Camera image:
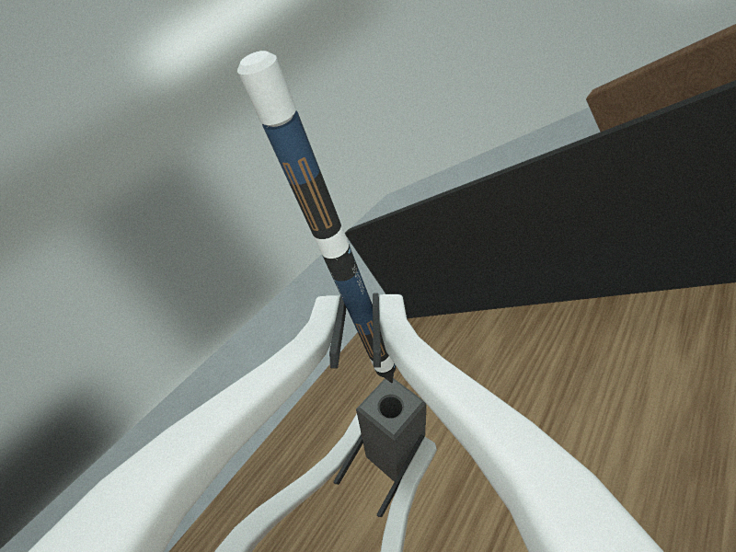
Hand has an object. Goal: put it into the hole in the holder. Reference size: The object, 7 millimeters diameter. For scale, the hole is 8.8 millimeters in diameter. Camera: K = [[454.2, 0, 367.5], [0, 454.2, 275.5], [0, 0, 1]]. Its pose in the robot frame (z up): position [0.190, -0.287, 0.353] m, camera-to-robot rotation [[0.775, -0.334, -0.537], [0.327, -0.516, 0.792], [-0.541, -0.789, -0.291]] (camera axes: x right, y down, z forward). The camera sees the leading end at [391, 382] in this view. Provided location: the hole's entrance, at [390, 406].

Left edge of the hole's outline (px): [379, 407]
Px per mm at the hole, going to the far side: 2.4
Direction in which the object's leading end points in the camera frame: [0.24, 0.65, 0.72]
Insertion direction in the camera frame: [0.08, 0.67, 0.74]
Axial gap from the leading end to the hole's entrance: 20.2 mm
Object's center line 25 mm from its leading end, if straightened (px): [388, 342]
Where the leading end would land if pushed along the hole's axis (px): [393, 408]
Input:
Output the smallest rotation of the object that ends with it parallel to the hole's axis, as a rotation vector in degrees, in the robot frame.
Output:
[-1, 9, 4]
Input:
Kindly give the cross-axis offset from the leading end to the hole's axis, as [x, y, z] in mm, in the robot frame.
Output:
[-1.0, 0.4, 0.8]
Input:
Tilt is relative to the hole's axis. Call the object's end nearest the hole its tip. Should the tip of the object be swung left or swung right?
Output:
It should be swung left.
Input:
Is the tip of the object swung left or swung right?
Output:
It's swung right.
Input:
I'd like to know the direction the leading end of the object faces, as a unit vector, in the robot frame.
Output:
[-0.42, 0.32, -0.85]
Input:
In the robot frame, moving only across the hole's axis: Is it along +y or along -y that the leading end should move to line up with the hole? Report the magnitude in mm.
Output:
0.4 mm +y
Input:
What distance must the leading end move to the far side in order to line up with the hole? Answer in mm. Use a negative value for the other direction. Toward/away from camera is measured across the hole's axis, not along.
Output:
0.8
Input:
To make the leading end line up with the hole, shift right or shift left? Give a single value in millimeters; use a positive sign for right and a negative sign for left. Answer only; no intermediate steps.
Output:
-1.1
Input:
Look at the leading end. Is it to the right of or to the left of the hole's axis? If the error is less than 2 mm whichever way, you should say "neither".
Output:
neither
